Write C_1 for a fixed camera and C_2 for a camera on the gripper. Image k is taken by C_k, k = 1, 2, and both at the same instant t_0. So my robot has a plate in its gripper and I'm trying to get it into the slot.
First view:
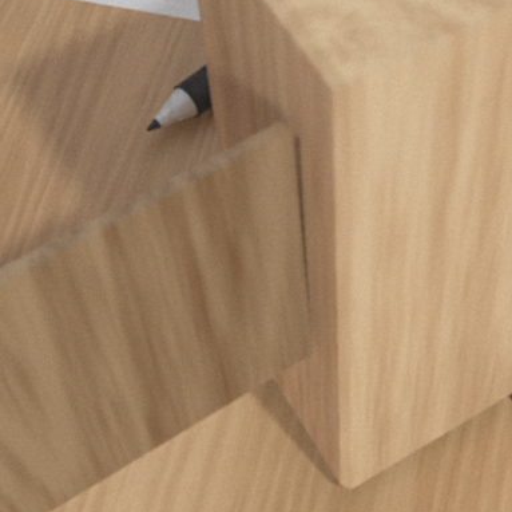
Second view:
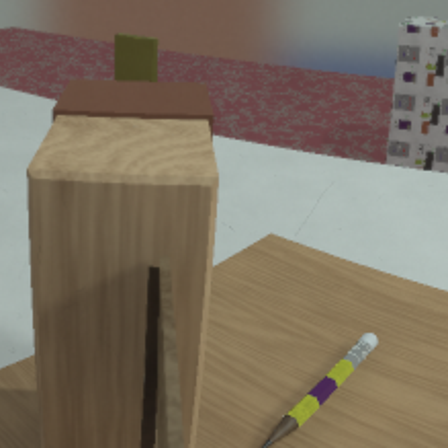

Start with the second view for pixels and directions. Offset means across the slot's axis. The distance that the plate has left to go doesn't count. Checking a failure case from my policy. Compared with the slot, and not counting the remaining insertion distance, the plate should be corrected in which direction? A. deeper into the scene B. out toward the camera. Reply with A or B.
A
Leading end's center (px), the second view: (163, 361)
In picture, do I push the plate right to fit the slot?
No
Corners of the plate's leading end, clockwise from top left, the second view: (159, 257), (169, 257), (165, 443), (157, 443)
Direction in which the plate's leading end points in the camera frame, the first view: [0.82, -0.46, 0.35]
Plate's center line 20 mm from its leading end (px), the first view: (182, 318)
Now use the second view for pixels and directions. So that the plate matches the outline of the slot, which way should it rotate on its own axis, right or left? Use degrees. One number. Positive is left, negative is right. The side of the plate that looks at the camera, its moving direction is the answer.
-2
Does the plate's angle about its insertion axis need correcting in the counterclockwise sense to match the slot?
No.
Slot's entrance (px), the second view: (151, 371)
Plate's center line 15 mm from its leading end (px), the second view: (164, 402)
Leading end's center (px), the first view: (300, 251)
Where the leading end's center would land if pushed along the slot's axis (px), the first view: (307, 247)
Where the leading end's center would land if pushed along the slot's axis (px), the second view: (163, 358)
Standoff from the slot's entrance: 1.2 mm
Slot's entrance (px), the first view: (300, 250)
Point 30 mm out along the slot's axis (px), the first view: (120, 343)
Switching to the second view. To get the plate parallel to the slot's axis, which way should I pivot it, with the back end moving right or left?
Left
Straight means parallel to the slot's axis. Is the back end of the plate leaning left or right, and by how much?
Right, 2°
